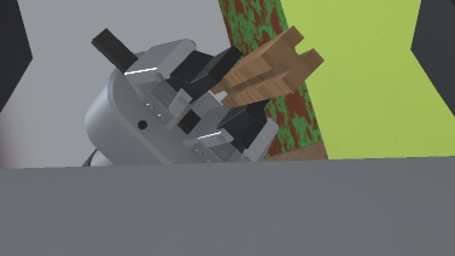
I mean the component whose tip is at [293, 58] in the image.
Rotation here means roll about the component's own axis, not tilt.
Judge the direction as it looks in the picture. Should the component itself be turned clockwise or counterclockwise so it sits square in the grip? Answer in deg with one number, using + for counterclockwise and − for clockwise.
4
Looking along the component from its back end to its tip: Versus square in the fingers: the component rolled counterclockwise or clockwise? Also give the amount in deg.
counterclockwise, 4°
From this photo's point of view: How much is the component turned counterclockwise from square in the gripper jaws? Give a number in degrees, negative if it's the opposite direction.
-4
